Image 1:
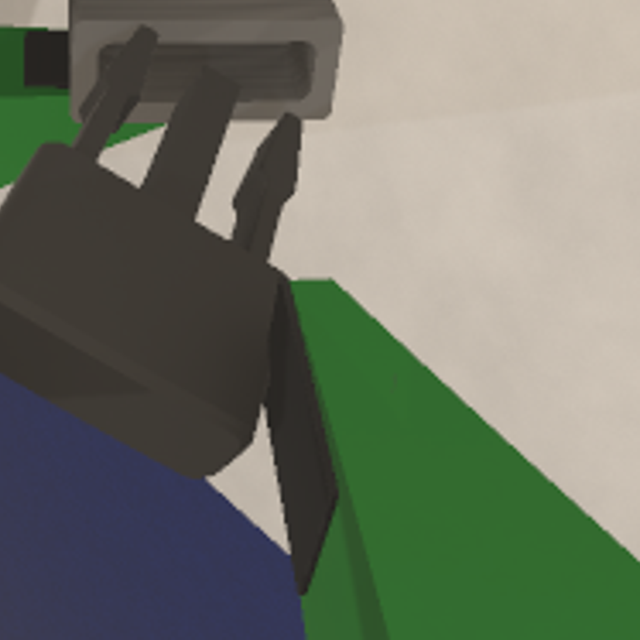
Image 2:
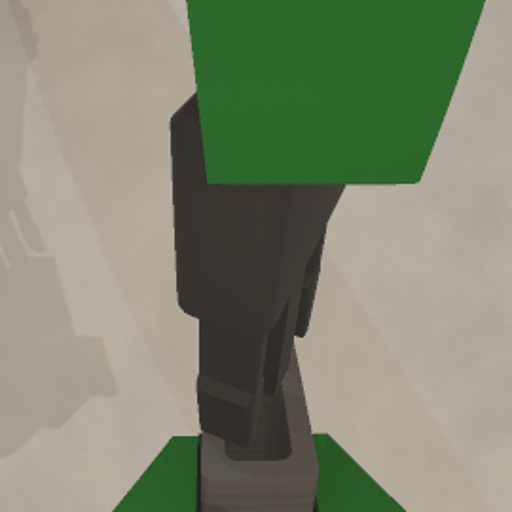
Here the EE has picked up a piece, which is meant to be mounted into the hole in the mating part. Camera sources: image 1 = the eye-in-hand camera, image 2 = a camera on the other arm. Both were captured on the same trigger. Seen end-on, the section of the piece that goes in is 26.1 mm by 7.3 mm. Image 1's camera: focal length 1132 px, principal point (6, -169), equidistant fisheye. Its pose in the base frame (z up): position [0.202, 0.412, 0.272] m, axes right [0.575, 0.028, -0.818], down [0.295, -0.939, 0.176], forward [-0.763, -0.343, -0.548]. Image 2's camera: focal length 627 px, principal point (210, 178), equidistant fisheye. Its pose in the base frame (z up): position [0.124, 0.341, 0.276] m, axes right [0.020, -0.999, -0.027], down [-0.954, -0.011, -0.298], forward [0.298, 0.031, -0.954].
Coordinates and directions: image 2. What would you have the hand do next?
Tilt the piece's tail end 2° left and 18° away from the camera, pivoting on its tip. Turn it 26° counterclockwise, as seen from its tail end. Then slide it straight in.
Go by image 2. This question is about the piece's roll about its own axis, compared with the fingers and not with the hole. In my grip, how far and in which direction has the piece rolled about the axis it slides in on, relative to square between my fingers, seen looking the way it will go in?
26° clockwise
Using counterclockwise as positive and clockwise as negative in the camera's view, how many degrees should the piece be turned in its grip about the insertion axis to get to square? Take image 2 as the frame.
+26°
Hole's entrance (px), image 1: (207, 73)
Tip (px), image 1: (209, 93)
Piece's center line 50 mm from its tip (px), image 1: (90, 386)
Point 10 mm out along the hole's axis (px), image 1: (217, 118)
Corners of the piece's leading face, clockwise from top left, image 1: (141, 23), (304, 120), (273, 159), (114, 64)
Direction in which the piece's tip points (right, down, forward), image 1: [0.35, -0.33, 0.88]
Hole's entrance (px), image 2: (253, 395)
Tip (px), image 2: (257, 375)
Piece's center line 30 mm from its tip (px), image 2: (274, 221)
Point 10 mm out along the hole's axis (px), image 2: (256, 340)
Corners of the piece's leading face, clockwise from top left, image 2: (265, 311), (309, 326), (248, 449), (198, 429)
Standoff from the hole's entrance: 3.9 mm
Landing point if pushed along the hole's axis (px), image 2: (256, 395)
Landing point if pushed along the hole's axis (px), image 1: (205, 76)
